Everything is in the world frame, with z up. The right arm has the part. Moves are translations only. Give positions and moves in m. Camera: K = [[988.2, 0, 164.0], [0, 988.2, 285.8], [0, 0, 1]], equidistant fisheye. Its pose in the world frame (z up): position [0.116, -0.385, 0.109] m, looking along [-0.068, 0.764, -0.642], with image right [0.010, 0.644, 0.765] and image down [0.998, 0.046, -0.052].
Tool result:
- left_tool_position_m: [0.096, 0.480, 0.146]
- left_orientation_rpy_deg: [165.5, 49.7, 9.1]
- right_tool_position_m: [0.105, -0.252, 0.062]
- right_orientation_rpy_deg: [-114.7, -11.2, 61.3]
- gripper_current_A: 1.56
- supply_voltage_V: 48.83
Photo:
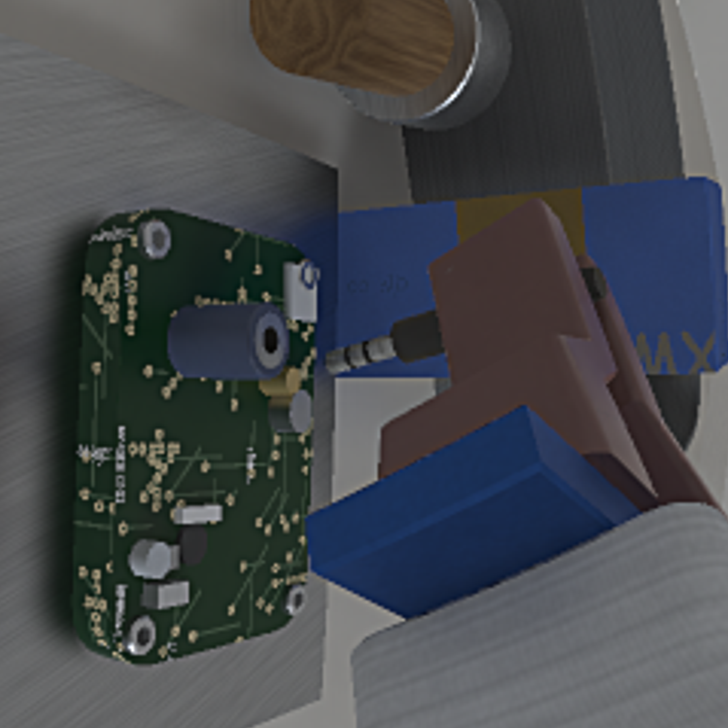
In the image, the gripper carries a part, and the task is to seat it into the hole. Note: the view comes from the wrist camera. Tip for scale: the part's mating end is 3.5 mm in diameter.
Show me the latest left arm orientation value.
[165.5, 49.7, 9.1]

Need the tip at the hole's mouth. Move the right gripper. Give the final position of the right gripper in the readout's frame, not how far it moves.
[0.101, -0.266, 0.060]
